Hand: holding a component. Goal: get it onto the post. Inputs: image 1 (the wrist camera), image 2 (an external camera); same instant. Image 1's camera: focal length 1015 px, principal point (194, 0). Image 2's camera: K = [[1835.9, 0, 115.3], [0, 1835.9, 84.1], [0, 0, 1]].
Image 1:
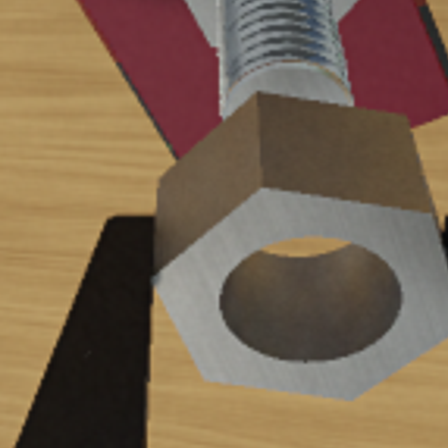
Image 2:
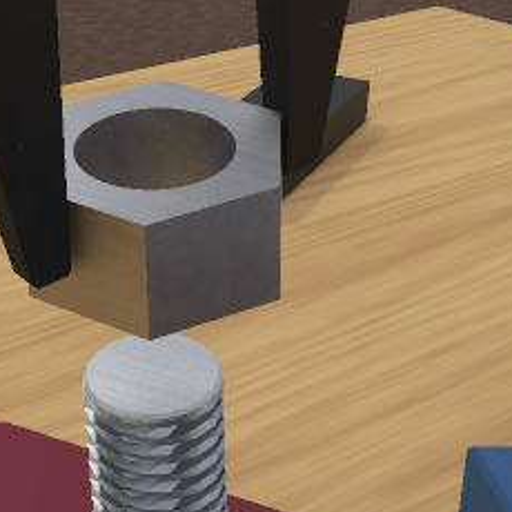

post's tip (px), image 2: (152, 371)
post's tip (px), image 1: (288, 117)
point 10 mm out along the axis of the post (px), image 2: (148, 312)

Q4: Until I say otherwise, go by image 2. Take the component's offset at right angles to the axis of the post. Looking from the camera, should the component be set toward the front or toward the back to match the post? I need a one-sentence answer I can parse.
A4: It should be set toward the back.

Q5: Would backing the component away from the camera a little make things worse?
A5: No
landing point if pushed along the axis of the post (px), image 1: (288, 101)
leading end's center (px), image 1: (300, 198)
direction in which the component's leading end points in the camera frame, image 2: [0.04, 0.88, 0.47]
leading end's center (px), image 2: (158, 259)
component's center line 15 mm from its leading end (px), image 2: (155, 160)

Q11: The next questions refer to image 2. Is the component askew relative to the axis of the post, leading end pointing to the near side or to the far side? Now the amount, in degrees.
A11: near side, 1 deg
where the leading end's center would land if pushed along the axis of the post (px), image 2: (165, 381)

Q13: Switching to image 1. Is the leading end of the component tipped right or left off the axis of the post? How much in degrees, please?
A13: right, 1 deg

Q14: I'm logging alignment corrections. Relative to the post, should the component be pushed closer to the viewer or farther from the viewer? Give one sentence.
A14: It should be pushed farther from the viewer.
